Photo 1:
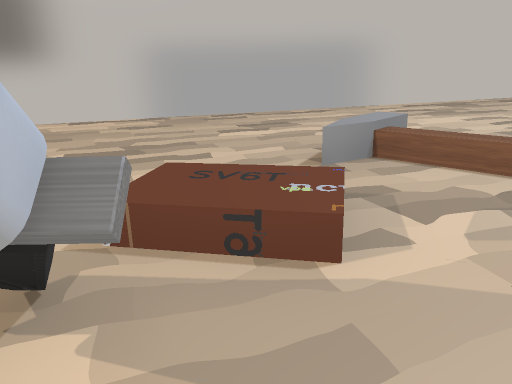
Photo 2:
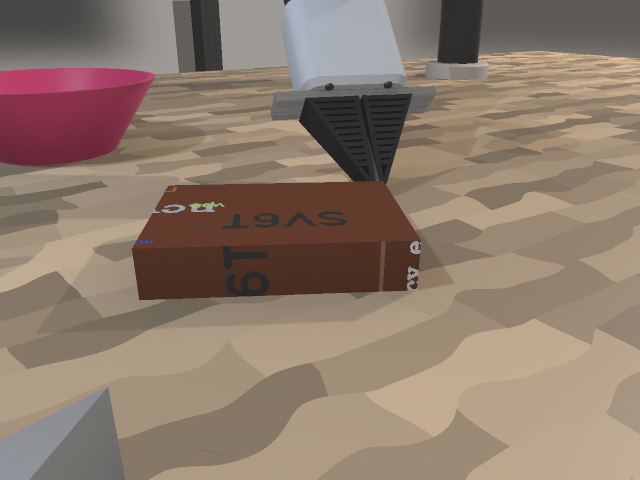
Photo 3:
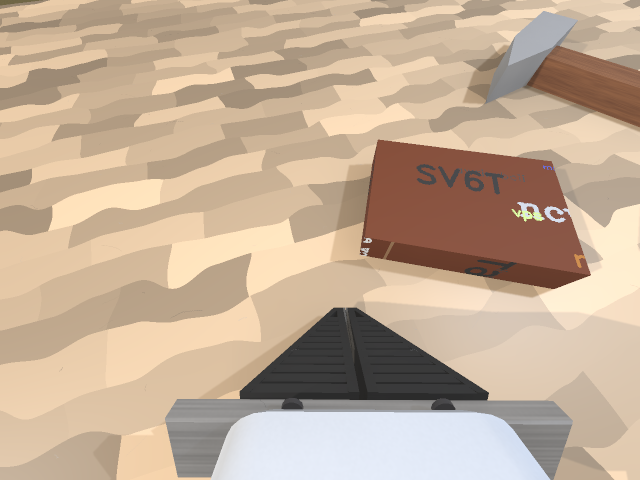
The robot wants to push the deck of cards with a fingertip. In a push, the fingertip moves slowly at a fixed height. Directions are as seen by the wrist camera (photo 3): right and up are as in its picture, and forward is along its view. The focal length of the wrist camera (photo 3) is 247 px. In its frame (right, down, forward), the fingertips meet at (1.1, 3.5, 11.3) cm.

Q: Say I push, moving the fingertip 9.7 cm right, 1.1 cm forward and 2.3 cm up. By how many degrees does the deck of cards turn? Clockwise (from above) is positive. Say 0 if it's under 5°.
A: -12
